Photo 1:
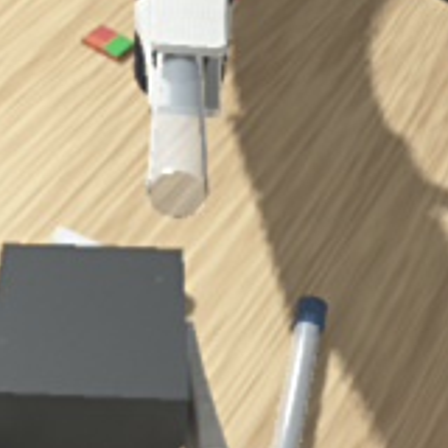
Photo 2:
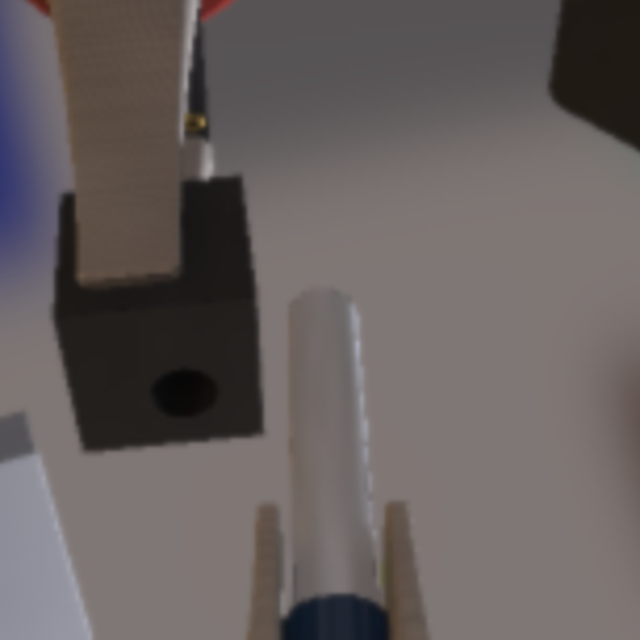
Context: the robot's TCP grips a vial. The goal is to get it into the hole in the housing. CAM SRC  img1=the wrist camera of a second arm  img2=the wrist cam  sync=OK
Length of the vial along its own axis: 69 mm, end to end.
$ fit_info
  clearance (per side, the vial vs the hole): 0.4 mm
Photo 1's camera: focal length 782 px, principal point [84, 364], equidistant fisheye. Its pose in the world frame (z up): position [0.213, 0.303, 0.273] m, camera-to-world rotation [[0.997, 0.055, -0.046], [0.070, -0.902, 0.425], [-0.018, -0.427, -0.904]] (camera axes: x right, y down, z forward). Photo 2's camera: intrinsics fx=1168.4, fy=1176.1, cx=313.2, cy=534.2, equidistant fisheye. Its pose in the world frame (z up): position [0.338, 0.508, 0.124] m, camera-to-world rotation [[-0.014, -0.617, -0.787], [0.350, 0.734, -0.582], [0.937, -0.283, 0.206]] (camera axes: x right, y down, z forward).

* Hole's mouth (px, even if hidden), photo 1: [73, 295]
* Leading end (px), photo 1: [177, 195]
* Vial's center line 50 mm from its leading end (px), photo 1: [179, 72]
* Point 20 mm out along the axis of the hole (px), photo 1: [79, 223]
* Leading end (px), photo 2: [322, 311]
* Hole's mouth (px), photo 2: [184, 393]
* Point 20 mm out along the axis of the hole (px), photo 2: [190, 488]
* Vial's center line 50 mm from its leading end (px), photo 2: [333, 574]
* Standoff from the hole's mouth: 2.6 mm
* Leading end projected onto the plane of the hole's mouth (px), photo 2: [319, 300]
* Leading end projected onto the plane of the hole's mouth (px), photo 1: [177, 205]
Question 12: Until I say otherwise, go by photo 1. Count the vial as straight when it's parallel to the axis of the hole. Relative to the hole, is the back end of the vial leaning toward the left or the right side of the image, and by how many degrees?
Toward the right side, 3 degrees
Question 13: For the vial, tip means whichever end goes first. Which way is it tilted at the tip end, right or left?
left
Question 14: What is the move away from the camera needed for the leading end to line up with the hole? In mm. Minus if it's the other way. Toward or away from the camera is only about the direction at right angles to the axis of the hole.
22.0
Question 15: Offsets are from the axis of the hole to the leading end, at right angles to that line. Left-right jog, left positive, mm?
17.5 mm
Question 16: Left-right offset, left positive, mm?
-17.5 mm
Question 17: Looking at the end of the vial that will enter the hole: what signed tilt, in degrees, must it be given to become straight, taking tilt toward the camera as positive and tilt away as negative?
-5°
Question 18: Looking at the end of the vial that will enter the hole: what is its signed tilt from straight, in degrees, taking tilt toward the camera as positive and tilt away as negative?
5°
